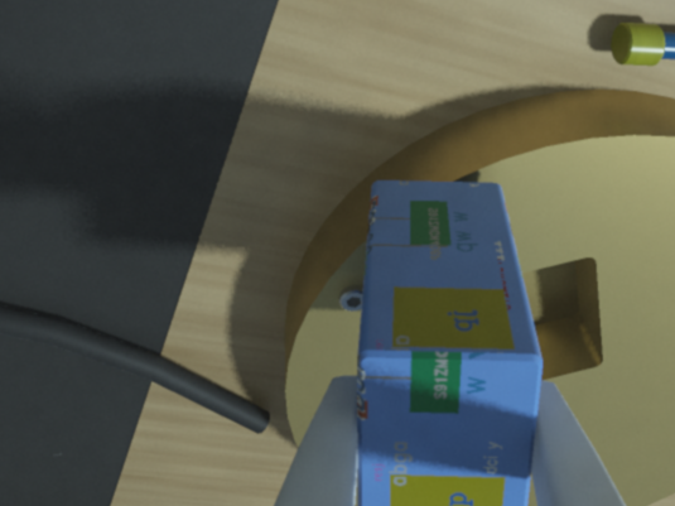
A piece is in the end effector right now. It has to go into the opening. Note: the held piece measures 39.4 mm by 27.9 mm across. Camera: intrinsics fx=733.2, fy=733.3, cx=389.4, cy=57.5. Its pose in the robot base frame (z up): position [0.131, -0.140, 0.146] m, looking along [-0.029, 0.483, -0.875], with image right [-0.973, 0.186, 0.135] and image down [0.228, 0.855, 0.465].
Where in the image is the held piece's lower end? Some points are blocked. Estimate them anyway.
(434, 256)

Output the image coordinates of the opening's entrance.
(544, 326)

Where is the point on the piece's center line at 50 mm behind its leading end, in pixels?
(444, 446)

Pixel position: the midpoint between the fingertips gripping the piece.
(442, 394)

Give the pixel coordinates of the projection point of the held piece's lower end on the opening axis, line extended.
(550, 341)

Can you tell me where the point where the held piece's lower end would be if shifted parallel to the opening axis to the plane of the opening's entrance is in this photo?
(430, 243)

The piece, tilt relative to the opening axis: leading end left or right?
right

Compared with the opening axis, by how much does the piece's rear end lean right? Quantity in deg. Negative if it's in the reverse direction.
-6

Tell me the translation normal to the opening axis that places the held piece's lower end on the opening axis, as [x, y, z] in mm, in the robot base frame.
[-23.8, 36.7, 0.0]

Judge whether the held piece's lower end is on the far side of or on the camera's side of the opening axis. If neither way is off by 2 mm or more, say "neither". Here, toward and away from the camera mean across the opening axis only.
camera's side

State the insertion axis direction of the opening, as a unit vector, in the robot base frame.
[0.00, 0.00, -1.00]

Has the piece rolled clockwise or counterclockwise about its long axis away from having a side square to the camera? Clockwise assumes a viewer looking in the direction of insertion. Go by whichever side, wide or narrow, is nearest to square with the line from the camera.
clockwise

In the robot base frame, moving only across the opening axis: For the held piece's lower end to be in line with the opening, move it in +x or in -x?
-x

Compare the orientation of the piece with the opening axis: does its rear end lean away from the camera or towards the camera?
towards

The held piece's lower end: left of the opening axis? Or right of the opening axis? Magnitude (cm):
left, 1.94 cm

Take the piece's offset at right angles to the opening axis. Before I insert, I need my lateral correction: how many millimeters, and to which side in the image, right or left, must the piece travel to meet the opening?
19.4 mm, right

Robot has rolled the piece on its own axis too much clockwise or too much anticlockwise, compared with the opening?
clockwise

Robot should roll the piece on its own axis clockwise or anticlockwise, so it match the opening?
anticlockwise

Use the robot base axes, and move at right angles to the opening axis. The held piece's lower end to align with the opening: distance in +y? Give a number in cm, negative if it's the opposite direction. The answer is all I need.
3.67
